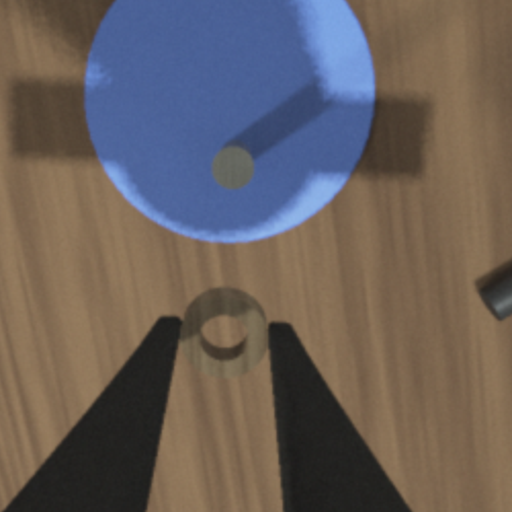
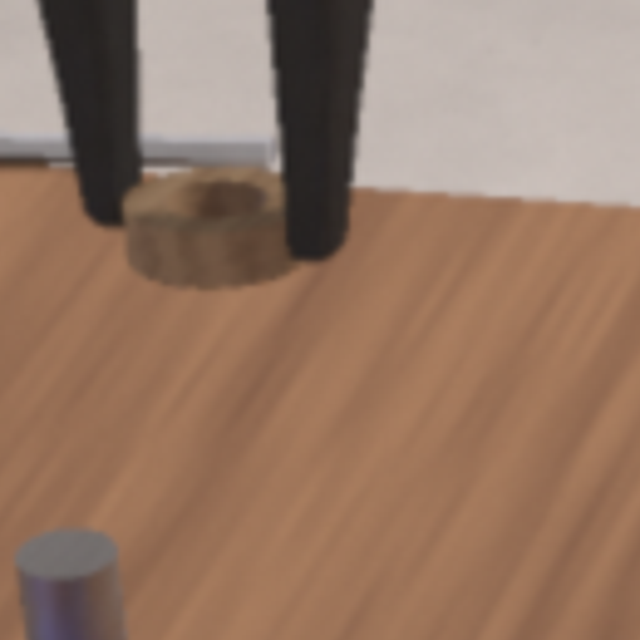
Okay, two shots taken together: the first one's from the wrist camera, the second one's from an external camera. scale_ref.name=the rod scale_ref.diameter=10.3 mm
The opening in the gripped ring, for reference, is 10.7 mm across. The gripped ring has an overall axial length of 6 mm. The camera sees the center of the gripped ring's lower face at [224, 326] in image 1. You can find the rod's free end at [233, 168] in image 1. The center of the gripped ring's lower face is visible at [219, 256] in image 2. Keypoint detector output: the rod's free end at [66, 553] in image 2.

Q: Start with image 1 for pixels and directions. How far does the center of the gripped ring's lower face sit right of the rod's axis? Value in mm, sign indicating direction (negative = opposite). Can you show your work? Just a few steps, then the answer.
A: Leading end at [224, 326], rod at [233, 168]
Gap along the axis ≈ 17.0 mm
Pushed straight on, it lands at [226, 302]
Its miss has a component of 6.0 px left
Scale that way ≈ 4.03 px/mm
Offset = 6.0 / 4.03 = 1.5 mm
Answer: -1.5
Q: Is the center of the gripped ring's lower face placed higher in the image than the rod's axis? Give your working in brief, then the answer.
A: Leading end at [224, 326], rod at [233, 168]
Gap along the axis ≈ 17.0 mm
Pushed straight on, it lands at [226, 302]
Its miss has a component of 134.7 px down in the image
Scale that way ≈ 3.97 px/mm
Offset = 134.7 / 3.97 = 33.9 mm
Answer: no
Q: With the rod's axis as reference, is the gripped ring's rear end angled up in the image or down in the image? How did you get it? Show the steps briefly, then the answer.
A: Leading end at [224, 326]
10 mm back along its center line: [223, 347]
If it were straight, that would be at [223, 342]
The difference has a component of 4.4 px down in the image
At about 4.56 px/mm, that's 4.4 / 4.56 = 1.0 mm
Its rear end leans asin(1.0 / 10) = 6° that way, so its leading end points up in the image
Answer: down
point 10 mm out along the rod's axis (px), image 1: [232, 171]
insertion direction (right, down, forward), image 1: [0.03, -0.20, 0.98]
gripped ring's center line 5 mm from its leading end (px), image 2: [217, 209]
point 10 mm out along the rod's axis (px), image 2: [55, 465]
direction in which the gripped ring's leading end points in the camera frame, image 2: [0.04, 0.87, 0.50]
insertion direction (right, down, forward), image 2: [0.08, 0.82, 0.57]
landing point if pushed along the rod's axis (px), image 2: [234, 403]
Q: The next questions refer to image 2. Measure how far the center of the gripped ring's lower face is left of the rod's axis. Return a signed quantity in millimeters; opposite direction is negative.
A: -18.8
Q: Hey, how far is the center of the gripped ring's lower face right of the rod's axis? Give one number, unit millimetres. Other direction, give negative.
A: 18.8
